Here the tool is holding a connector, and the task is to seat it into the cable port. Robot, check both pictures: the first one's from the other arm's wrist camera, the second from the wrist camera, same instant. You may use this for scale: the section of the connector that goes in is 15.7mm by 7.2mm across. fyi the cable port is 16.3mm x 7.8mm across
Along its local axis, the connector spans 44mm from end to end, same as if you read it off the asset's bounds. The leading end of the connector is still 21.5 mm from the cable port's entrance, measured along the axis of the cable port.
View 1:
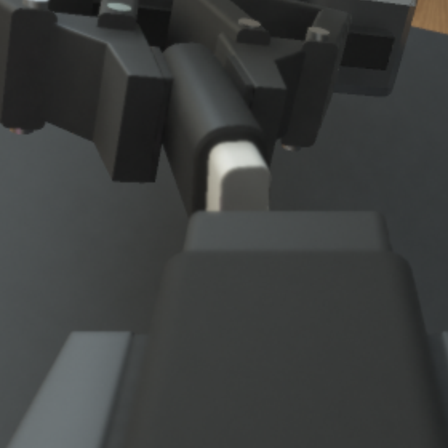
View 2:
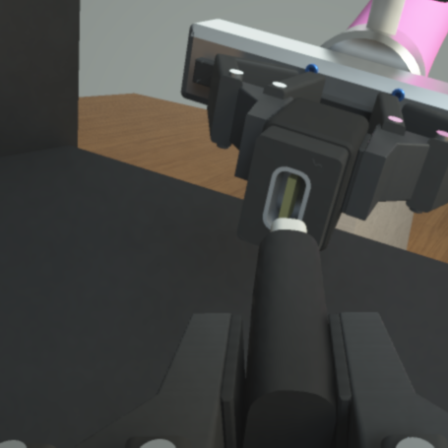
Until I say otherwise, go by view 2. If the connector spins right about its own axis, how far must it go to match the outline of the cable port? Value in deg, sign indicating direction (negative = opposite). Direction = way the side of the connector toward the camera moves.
5
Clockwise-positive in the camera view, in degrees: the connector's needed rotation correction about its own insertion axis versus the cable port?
5°
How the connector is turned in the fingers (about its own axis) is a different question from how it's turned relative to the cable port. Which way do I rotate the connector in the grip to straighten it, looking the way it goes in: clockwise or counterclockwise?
counterclockwise
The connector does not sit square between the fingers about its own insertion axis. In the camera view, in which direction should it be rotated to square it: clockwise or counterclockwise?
Counterclockwise
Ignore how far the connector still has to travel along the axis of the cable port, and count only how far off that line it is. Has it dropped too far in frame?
Yes
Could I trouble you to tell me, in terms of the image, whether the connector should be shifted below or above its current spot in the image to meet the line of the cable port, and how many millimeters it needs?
Above, 1 mm
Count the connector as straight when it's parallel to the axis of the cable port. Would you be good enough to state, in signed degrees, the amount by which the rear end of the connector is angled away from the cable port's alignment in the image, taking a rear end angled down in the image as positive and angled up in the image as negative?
+3°
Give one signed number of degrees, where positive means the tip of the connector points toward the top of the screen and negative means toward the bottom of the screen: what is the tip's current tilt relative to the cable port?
3
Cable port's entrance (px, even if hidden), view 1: (287, 321)
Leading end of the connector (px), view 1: (243, 215)
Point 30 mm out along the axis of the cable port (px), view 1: (287, 189)
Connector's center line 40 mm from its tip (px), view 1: (189, 99)
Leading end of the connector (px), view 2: (284, 250)
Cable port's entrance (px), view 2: (286, 202)
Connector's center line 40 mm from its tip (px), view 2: (286, 419)
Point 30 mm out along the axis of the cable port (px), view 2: (242, 264)
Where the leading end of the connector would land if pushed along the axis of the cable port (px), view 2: (310, 207)
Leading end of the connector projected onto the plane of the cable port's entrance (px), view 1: (234, 316)
